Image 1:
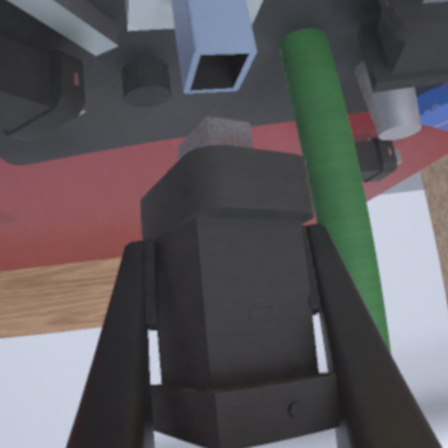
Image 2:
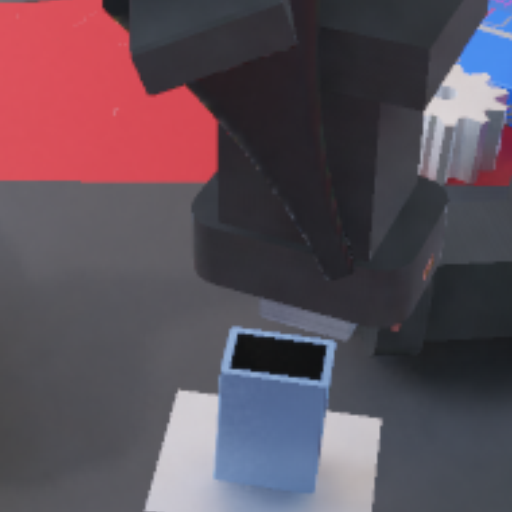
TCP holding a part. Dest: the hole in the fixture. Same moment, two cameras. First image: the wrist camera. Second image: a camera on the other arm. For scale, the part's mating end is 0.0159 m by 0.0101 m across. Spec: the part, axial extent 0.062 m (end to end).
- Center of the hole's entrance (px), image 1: (218, 72)
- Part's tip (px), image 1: (212, 134)
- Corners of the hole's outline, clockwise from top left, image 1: (200, 54), (249, 53), (233, 88), (189, 90)
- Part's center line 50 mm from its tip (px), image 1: (234, 368)
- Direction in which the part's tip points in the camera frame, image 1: [-0.09, -0.96, 0.26]
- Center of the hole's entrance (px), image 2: (278, 356)
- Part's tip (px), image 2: (314, 312)
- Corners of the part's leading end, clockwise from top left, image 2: (284, 284), (367, 306), (346, 341), (262, 317)
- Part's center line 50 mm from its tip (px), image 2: (325, 50)
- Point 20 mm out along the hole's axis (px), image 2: (288, 263)
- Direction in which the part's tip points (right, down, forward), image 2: [0.04, 0.71, 0.70]
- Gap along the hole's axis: 12.3 mm
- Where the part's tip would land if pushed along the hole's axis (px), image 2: (308, 368)
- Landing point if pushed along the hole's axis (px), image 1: (204, 84)
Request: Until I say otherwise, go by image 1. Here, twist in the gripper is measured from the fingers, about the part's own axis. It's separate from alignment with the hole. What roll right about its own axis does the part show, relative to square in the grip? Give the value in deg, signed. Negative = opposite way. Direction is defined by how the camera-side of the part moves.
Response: 28
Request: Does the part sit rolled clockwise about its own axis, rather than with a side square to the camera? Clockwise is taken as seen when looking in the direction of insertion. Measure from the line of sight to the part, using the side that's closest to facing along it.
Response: Yes
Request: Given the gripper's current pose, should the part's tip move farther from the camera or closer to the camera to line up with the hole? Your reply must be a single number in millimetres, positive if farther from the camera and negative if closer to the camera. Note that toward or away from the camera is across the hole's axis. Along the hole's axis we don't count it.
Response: -4.7
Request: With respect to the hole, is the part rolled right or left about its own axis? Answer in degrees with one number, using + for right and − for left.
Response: 16
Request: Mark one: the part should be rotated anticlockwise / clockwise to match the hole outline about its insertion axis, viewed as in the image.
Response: anticlockwise
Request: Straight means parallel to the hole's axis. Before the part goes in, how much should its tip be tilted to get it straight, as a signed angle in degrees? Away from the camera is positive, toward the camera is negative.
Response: -4°
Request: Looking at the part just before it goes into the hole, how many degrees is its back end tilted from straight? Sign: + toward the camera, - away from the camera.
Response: +4°
